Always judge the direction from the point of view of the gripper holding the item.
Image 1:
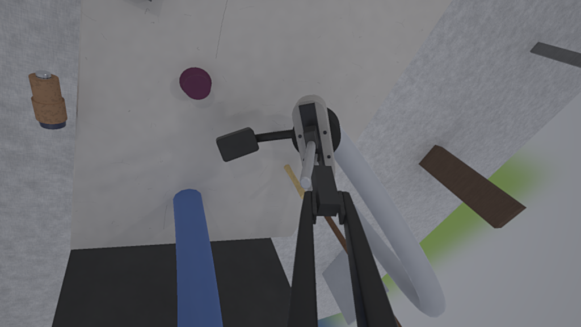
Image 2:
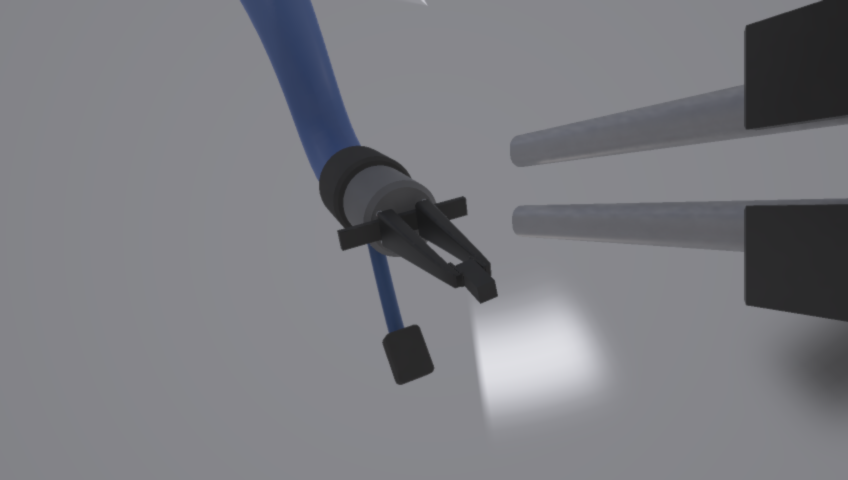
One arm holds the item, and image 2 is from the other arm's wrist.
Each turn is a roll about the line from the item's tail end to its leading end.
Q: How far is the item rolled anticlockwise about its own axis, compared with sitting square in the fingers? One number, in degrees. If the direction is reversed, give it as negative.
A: -7
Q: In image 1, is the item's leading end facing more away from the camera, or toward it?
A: away
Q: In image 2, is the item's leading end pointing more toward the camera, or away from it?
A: toward
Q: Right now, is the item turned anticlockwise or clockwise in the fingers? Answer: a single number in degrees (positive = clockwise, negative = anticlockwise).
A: 7
